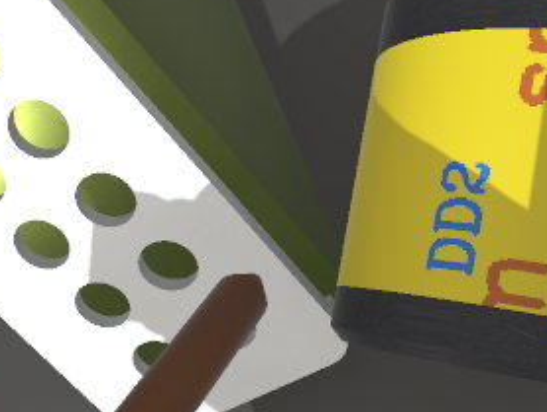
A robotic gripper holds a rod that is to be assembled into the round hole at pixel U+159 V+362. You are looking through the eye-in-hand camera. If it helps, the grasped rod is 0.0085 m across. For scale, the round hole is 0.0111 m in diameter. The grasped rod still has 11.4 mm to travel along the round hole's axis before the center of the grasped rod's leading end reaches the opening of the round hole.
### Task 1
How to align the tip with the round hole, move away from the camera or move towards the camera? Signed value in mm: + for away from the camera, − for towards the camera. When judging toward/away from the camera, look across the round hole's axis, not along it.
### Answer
33.7
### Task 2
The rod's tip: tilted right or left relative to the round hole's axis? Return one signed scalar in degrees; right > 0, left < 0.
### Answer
17
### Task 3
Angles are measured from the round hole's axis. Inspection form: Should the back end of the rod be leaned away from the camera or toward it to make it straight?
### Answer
The back end should be leaned 2° toward the camera.
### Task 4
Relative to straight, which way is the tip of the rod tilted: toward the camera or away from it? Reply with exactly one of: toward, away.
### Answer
toward
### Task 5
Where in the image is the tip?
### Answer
(254,280)
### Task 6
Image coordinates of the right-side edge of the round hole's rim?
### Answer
(186,369)
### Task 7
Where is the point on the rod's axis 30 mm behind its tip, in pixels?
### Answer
(166,397)
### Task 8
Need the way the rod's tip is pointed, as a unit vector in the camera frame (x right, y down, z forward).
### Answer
[0.53, -0.51, 0.68]
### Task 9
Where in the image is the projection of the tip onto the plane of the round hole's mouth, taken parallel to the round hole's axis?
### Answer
(261,240)
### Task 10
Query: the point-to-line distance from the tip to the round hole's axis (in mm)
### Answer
36.1 mm
